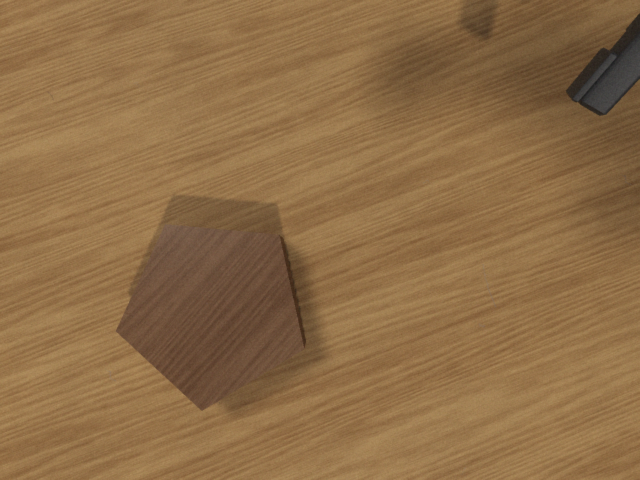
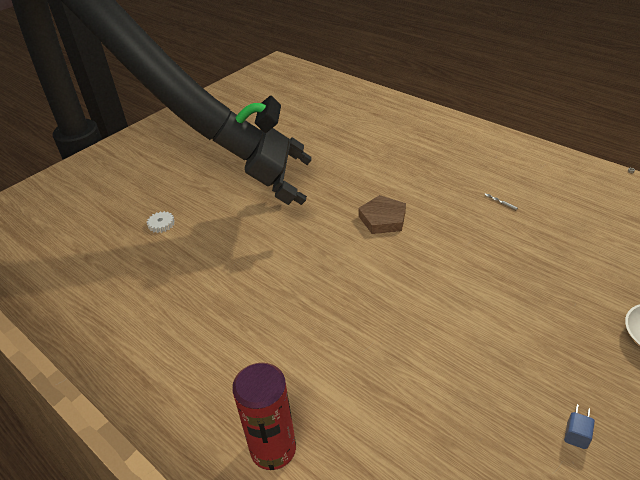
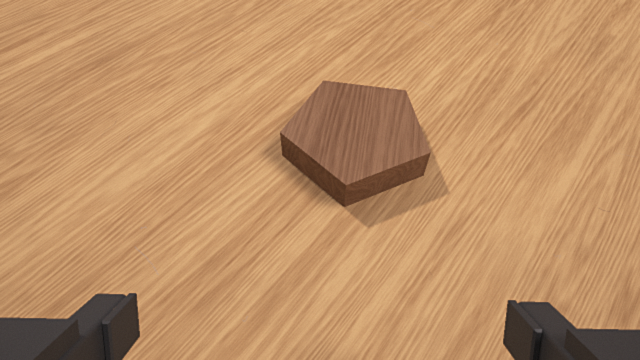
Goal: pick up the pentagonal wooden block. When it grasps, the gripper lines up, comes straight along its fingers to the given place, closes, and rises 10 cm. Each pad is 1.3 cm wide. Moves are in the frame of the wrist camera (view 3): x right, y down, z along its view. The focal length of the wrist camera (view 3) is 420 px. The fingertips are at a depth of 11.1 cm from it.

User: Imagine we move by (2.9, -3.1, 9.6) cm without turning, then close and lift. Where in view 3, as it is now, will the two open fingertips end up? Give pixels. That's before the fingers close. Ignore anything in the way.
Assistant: (281, 190) and (477, 193)

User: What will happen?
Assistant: It slips out as the fingers close.
